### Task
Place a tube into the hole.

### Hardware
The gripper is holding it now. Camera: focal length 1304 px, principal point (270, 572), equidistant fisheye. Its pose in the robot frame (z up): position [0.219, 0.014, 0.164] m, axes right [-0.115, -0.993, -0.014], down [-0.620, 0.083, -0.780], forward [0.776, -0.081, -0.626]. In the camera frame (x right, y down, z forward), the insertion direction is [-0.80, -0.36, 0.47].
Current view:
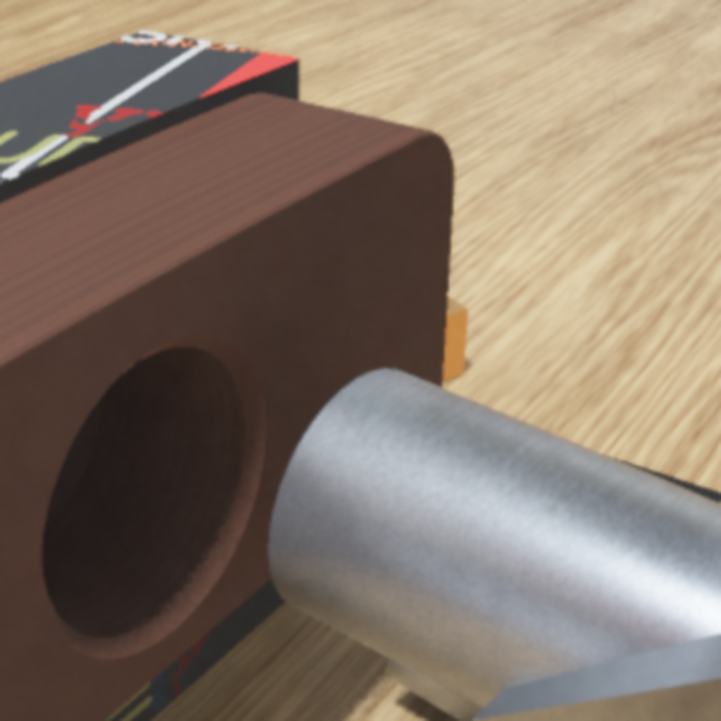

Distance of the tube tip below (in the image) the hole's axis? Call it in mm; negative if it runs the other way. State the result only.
-9.9

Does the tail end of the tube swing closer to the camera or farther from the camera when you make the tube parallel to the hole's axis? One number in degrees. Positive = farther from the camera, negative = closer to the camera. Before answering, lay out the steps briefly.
If it were straight, the tube would be seen about 64° from end-on
It's seen about 61° from end-on
Its tail end leans 64 - 61 = 3° closer to the camera, so its tip points farther from the camera
=> 3

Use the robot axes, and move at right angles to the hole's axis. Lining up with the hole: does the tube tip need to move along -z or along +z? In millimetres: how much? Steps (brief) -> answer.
Move down in the image ≈ 9.9 mm, along [-0.49, 0.46, -0.74]
Move farther from the camera ≈ -14.2 mm, along [0.54, -0.51, -0.67]
z: 9.9 × -0.74 + -14.2 × -0.67 = 2.2 mm
=> 2.2 mm +z

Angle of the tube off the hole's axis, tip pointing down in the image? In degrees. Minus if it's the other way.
-3

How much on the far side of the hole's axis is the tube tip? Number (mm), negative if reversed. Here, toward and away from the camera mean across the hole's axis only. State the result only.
14.2

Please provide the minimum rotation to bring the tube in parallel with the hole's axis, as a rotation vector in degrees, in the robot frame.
[0, 0, 4]

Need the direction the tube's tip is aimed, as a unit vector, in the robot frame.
[0.73, 0.68, 0.00]

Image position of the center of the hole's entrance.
(162, 501)

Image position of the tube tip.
(352, 491)

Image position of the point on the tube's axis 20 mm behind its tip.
(490, 555)

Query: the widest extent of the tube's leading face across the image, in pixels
258

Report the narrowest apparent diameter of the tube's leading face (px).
127

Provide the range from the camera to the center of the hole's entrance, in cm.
15.5 cm

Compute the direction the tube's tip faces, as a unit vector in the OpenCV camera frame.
[-0.76, -0.40, 0.51]

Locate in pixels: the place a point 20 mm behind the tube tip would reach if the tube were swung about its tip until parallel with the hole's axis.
(496, 549)

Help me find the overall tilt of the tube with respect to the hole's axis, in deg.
4
